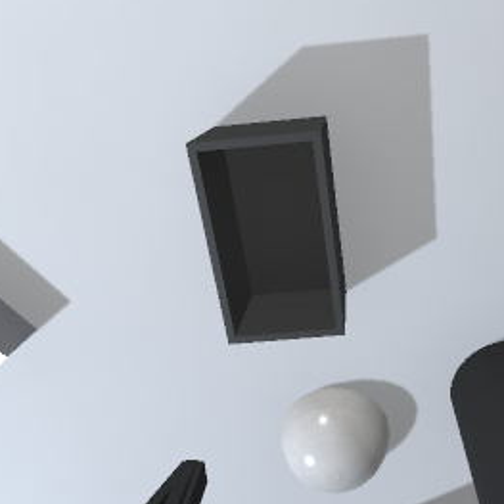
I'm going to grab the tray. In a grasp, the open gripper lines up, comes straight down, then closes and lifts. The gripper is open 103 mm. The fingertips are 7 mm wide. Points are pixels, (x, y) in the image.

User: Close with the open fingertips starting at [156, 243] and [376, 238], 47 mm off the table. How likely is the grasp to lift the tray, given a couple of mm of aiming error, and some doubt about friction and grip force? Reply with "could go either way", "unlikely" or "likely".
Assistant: could go either way
